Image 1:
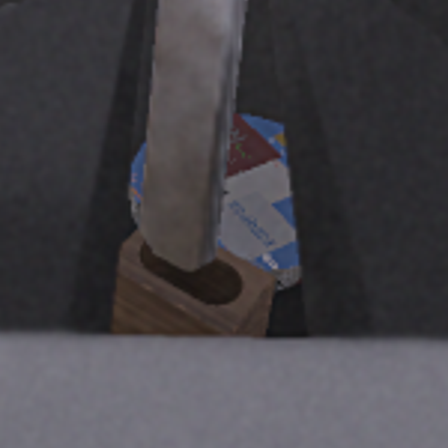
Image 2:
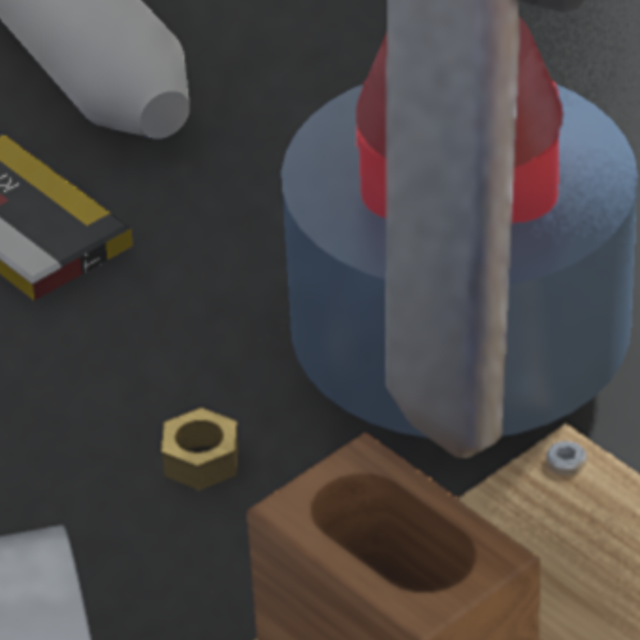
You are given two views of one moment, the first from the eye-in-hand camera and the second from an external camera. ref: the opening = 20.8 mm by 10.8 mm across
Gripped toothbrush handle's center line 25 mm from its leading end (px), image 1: [187, 139]
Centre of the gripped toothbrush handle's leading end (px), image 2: [442, 432]
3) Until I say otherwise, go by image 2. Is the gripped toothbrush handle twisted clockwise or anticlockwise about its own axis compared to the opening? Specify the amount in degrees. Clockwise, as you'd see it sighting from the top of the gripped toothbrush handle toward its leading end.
Anticlockwise, 1°
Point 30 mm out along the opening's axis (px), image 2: [385, 322]
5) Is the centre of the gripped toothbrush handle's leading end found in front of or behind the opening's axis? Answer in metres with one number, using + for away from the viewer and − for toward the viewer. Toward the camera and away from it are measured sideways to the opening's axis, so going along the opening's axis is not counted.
0.0057
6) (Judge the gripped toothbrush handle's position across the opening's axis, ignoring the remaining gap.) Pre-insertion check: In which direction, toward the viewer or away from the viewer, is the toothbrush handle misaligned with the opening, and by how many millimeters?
Away from the viewer, 5.7 mm
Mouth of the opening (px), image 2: [393, 532]
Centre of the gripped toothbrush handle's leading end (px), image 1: [175, 257]
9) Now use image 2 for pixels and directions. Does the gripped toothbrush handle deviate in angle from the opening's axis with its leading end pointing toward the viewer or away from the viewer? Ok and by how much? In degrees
Away, 2°
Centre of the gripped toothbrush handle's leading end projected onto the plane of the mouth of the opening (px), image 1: [169, 296]
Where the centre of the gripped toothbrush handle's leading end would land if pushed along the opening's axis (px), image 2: [443, 492]
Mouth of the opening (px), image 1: [190, 268]
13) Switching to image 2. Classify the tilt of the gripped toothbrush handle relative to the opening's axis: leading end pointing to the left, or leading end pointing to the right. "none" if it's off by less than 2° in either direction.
none
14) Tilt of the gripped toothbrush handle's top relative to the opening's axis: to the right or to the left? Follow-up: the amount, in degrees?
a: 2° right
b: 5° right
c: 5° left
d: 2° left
a
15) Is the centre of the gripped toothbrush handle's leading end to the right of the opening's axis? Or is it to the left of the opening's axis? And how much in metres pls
Right, 0.0055 m
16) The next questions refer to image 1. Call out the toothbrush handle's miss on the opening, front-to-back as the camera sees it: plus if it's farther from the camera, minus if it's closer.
-7.4 mm
